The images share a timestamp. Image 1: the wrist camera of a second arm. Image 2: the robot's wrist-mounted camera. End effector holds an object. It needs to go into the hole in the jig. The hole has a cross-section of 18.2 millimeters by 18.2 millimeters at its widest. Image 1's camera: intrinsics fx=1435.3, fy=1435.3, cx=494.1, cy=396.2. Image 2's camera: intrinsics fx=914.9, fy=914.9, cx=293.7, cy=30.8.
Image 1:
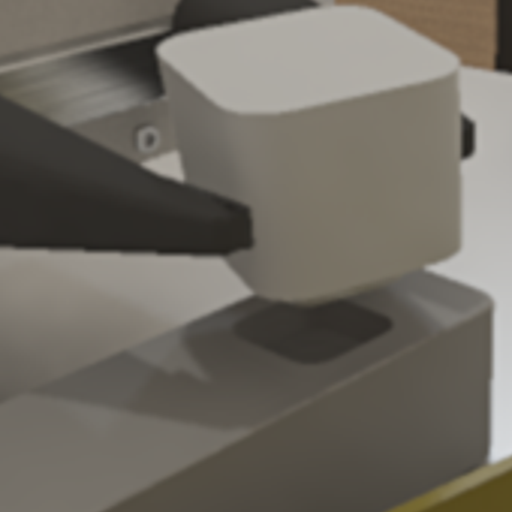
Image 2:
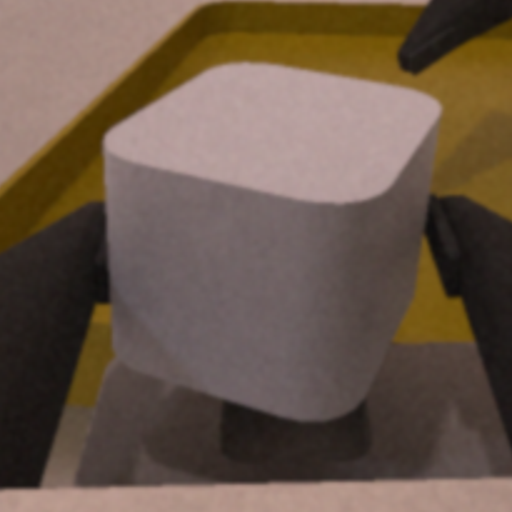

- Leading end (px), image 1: [329, 271]
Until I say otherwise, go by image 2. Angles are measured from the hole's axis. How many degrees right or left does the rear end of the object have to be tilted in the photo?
4° left.
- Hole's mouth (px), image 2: [294, 411]
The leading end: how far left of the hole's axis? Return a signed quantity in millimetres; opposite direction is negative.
2.8
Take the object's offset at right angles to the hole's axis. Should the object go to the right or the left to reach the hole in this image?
The right
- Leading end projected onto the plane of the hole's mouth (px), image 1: [331, 321]
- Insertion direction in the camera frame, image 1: [-0.02, 0.87, 0.49]
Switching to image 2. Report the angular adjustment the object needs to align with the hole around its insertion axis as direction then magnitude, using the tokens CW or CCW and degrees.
CCW 22
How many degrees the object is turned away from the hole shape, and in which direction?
22° clockwise
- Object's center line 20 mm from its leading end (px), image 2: [280, 204]
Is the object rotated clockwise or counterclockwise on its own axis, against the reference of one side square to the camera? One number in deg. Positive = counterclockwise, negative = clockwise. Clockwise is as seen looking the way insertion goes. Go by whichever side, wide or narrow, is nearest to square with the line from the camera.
-20
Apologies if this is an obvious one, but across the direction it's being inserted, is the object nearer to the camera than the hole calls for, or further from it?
further
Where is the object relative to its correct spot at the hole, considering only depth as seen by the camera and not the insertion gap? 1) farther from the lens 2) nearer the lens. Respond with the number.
1
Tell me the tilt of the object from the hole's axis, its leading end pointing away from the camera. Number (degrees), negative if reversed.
2
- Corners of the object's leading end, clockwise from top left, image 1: [252, 264], [359, 236], [409, 279], [296, 310]
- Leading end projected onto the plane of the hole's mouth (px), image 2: [272, 407]
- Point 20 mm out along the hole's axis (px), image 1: [306, 191]
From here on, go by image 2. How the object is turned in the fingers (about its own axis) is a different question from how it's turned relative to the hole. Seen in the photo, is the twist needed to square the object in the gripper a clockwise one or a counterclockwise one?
It's a counterclockwise twist.
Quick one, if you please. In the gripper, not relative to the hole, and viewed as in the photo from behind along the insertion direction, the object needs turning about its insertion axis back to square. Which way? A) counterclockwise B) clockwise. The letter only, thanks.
A
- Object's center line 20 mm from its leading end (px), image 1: [313, 133]
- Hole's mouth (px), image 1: [312, 326]
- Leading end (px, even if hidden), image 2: [271, 352]
